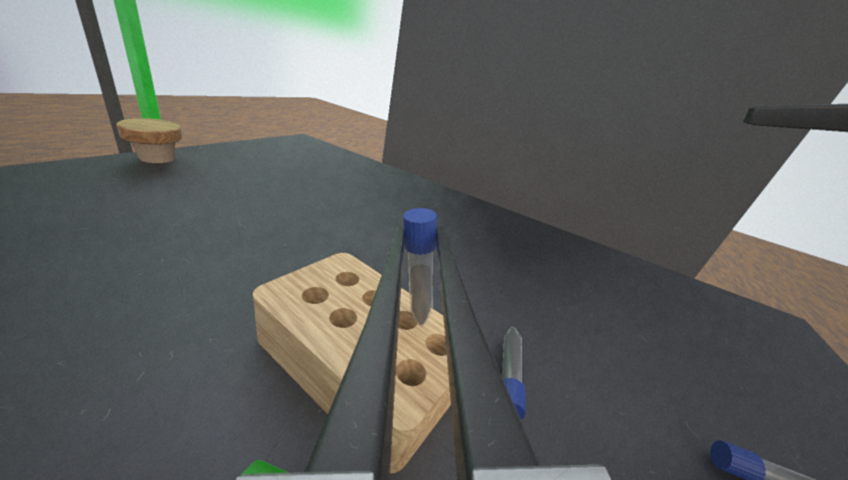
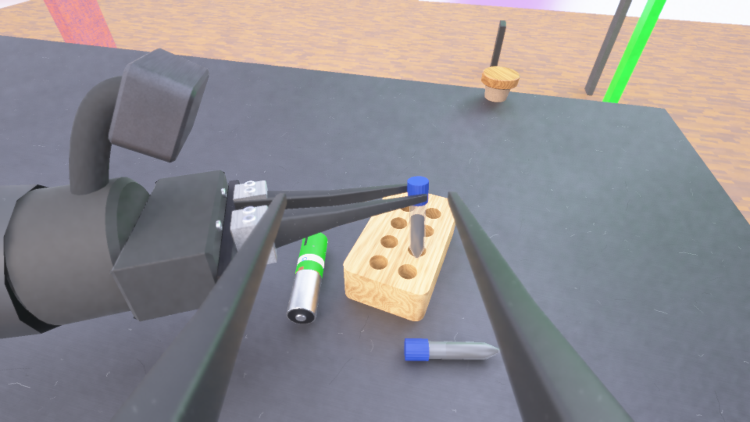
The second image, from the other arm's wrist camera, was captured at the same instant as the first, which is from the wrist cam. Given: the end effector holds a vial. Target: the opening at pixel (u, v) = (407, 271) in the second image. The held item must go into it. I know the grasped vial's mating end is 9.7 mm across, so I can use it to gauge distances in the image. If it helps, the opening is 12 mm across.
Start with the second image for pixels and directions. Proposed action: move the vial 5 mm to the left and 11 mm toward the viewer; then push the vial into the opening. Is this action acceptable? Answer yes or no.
No. Tilt the vial's back end 5° to the right and 10° toward the viewer, pivoting on its tip. Then make that move, and push it straight in.

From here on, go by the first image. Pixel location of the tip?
[421, 324]

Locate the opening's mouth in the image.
[438, 344]

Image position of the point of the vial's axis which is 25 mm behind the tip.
[420, 280]

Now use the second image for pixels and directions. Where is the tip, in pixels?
[416, 258]

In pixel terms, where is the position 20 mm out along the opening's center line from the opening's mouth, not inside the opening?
[410, 249]

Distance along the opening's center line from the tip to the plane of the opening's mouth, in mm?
1 mm

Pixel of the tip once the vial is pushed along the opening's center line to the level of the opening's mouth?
[416, 259]

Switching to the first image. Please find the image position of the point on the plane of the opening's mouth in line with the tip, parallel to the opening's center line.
[420, 326]
